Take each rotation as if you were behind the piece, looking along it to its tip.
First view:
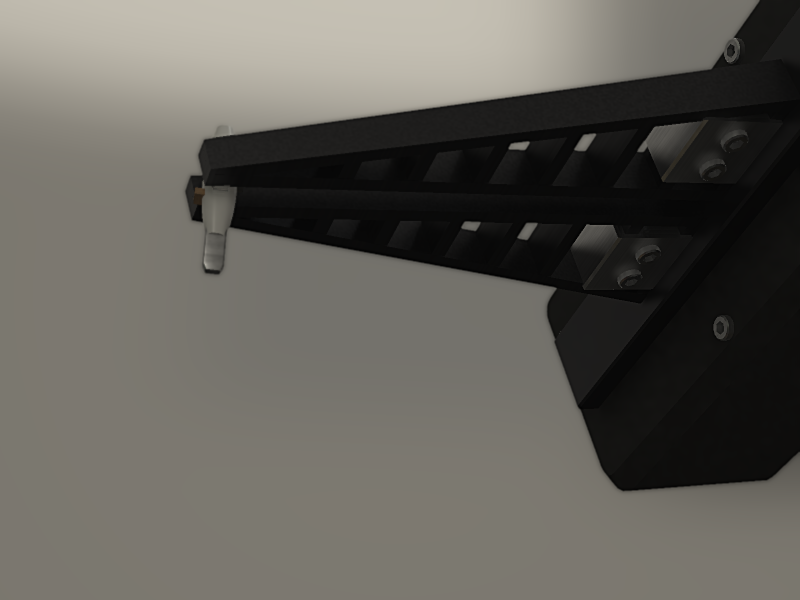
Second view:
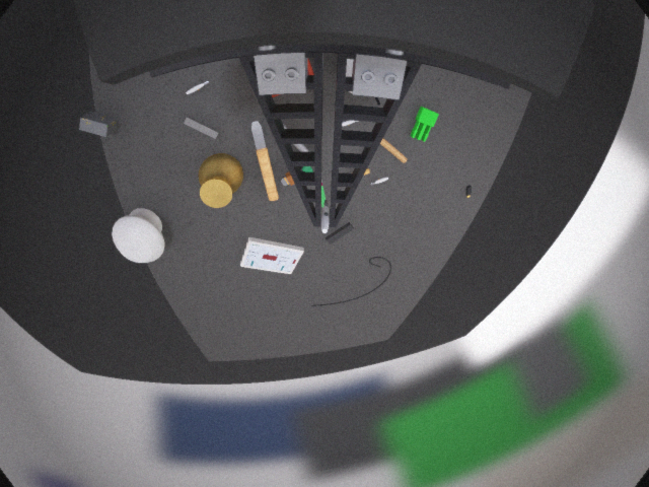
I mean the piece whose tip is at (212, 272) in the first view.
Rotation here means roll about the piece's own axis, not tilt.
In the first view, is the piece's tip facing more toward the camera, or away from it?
Toward
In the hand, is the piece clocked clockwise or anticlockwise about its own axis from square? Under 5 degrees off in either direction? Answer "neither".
Clockwise
